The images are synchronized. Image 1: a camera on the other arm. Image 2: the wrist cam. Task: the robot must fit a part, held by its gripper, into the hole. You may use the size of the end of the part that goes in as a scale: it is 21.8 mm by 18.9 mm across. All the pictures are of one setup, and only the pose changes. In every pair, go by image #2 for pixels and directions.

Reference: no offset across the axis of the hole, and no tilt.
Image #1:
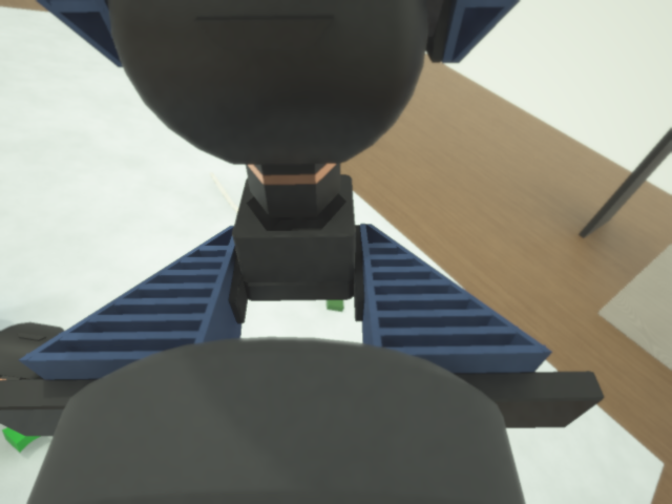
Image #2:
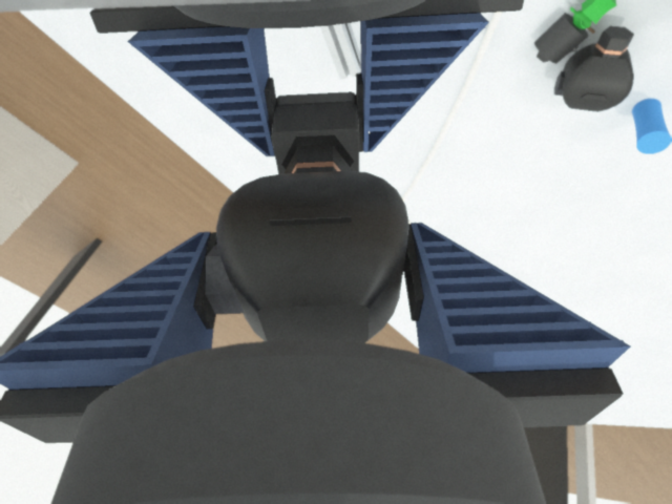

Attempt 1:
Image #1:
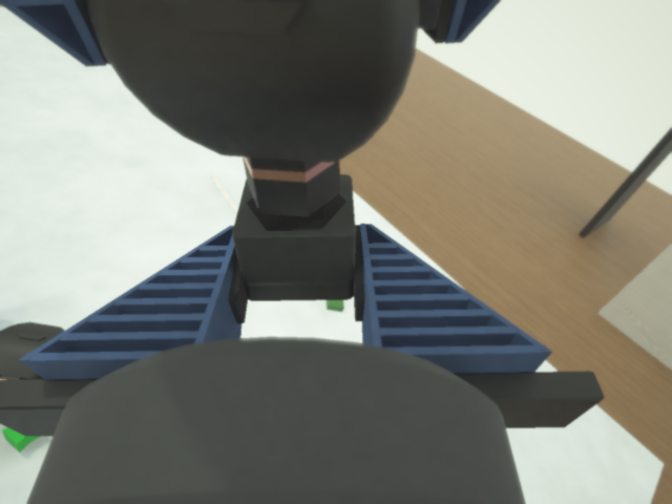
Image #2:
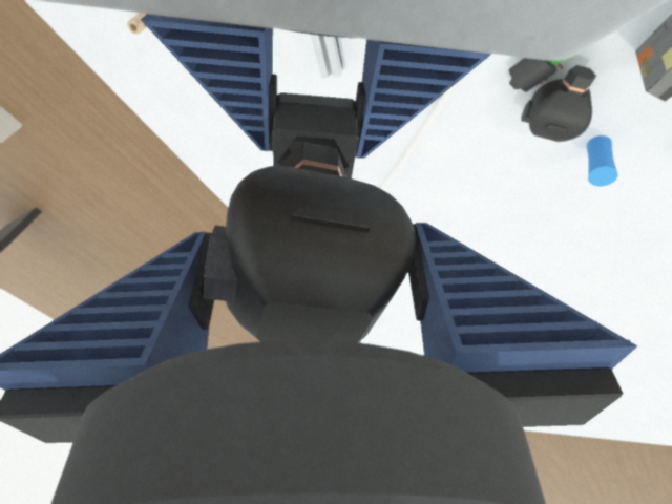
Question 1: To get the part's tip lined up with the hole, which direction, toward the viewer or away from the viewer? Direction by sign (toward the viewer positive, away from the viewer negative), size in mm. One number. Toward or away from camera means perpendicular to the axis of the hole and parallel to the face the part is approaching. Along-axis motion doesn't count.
-3
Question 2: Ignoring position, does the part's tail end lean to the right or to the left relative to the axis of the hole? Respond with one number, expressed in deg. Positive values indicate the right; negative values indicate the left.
1
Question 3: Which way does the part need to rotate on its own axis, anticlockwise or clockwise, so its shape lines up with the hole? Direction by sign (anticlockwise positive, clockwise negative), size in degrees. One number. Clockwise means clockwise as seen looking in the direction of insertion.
9
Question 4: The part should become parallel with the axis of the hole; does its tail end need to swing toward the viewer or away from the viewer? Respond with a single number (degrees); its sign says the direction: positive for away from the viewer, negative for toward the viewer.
0
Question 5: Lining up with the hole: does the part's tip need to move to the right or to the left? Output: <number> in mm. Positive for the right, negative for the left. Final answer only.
0
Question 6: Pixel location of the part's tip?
[314, 166]

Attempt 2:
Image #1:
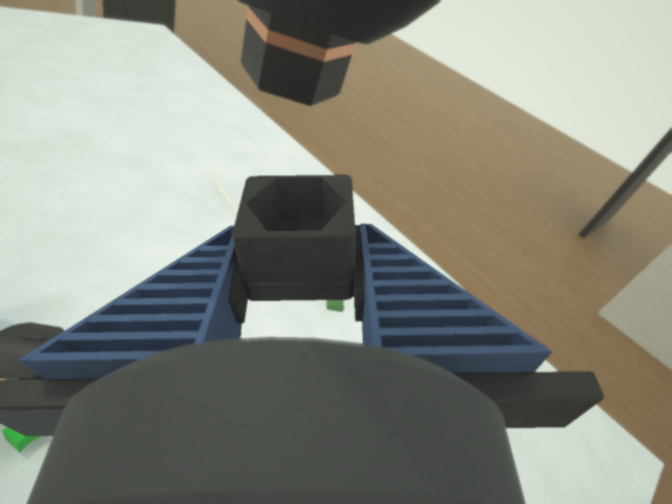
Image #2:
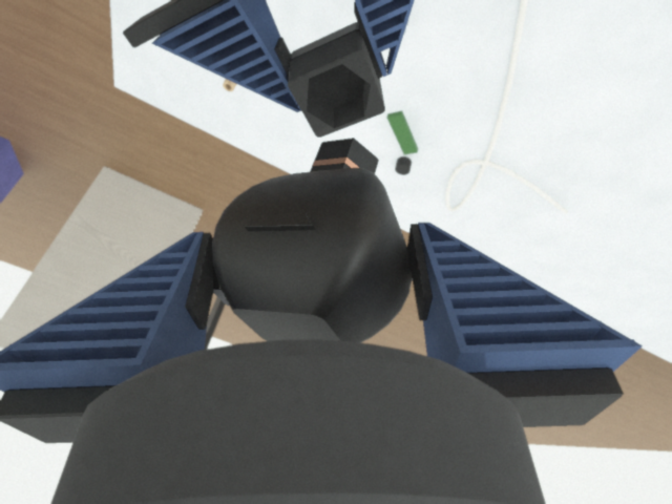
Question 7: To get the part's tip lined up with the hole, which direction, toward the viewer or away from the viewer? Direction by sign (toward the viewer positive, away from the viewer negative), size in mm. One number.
7
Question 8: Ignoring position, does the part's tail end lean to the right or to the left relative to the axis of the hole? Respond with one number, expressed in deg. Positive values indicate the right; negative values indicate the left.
-16
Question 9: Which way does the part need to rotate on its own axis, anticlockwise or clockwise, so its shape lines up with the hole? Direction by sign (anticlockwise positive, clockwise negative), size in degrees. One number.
3
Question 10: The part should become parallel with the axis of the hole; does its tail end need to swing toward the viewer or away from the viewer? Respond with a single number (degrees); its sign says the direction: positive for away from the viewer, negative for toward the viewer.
-6
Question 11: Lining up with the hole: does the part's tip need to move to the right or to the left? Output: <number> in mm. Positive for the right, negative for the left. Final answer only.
-2
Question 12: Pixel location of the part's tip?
[347, 161]
